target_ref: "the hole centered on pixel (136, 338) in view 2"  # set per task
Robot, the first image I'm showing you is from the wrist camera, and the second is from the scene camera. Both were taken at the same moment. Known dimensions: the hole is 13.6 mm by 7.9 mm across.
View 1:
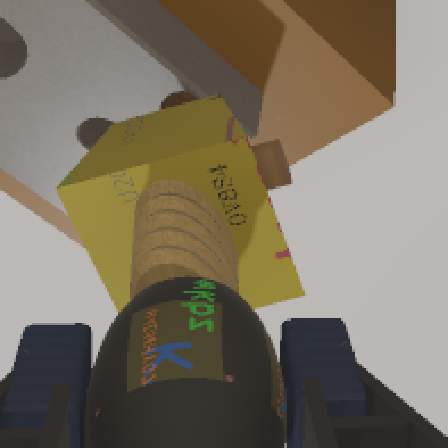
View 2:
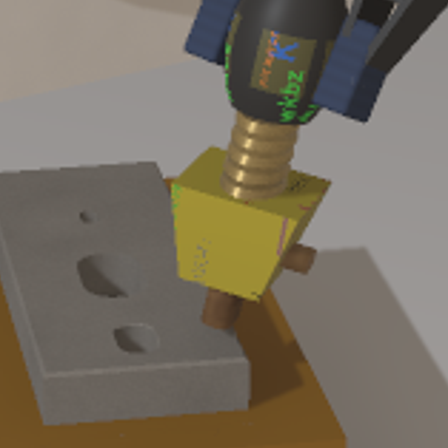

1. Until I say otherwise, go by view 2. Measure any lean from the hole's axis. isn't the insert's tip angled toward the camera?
yes
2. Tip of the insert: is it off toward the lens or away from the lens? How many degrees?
Toward the lens, 3°
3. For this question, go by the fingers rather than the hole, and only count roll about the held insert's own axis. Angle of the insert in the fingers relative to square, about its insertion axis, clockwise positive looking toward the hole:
-19°
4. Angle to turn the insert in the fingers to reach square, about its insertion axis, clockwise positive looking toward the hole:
+19°
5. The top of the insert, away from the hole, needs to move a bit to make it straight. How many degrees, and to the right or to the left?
13° to the left
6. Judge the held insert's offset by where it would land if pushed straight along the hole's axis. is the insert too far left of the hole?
no
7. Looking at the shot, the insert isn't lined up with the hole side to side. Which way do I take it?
Left
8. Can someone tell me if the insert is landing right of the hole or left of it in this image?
It's landing right of it.
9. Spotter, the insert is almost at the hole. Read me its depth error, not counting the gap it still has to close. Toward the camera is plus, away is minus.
-1.5 mm
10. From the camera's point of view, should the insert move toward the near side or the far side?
Toward the near side.
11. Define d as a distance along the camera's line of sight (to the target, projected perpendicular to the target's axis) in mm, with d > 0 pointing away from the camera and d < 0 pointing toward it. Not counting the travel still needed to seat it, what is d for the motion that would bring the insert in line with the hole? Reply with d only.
-1.5
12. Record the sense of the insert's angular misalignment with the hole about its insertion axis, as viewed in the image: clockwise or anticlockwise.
clockwise
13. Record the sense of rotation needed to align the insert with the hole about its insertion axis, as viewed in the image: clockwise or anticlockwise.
anticlockwise
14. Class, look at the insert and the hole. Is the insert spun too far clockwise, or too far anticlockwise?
clockwise
